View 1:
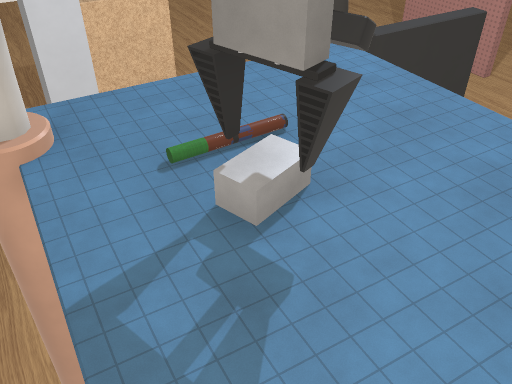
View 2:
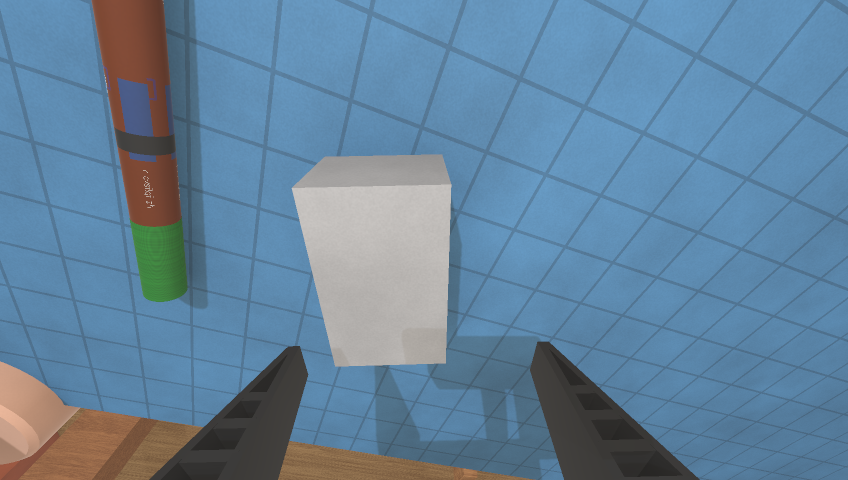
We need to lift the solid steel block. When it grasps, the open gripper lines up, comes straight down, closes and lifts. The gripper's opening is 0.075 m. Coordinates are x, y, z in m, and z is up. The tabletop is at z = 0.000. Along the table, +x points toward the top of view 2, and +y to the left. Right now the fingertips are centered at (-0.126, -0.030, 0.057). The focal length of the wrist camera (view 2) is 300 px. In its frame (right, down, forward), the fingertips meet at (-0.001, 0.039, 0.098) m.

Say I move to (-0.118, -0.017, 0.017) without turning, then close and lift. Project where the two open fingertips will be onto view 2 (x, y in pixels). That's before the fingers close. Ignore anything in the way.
(299, 270) and (475, 267)

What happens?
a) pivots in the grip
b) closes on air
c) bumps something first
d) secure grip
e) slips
d
